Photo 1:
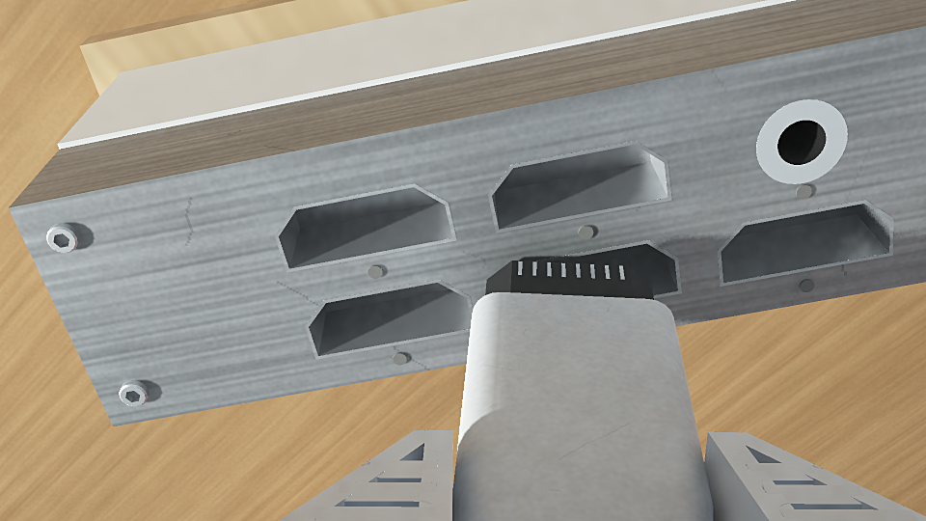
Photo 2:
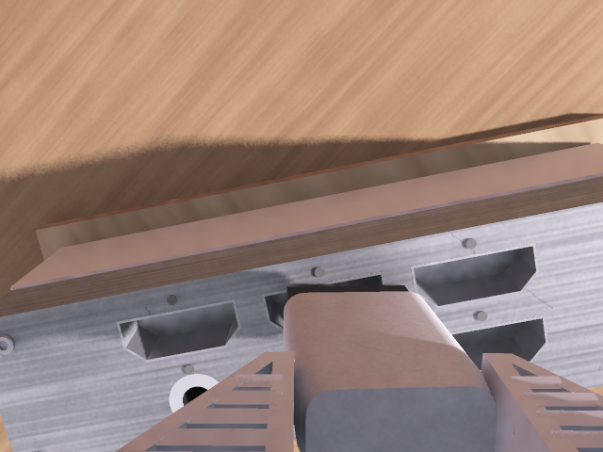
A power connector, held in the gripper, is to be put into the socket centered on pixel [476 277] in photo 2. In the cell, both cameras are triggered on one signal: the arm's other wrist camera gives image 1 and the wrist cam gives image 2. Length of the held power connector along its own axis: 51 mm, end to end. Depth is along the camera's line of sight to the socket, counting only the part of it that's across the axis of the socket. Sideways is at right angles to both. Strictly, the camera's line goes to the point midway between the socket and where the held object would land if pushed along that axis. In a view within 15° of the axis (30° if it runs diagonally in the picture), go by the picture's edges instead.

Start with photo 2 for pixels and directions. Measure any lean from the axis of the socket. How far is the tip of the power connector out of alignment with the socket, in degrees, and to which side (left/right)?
5 degrees, left
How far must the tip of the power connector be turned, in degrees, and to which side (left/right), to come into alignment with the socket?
5 degrees, right
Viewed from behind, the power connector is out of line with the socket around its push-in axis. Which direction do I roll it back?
Counterclockwise
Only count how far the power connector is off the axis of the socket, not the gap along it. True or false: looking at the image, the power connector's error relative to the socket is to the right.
False
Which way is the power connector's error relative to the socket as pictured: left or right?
Left
